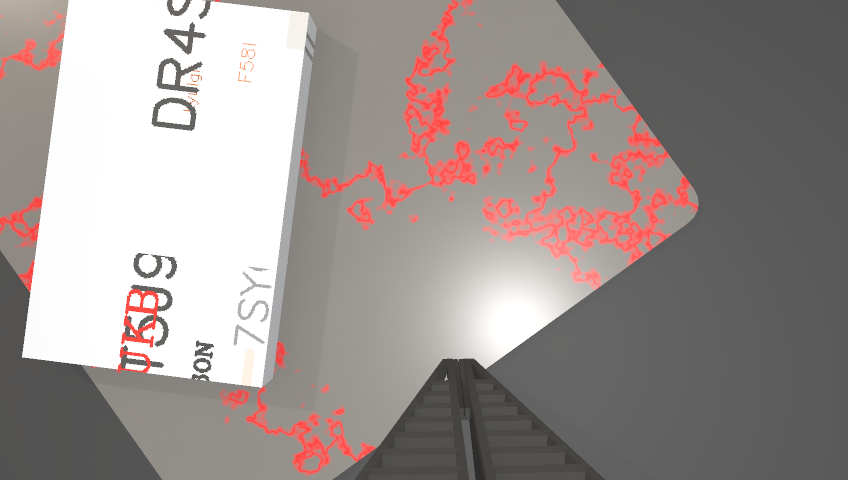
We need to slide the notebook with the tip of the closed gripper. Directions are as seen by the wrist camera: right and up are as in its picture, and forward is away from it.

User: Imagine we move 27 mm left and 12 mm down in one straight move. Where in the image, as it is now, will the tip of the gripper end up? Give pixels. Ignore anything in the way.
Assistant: (383, 395)

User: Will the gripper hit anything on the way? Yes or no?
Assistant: No

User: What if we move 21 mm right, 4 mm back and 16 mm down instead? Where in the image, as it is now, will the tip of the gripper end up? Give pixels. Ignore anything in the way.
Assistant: (518, 411)
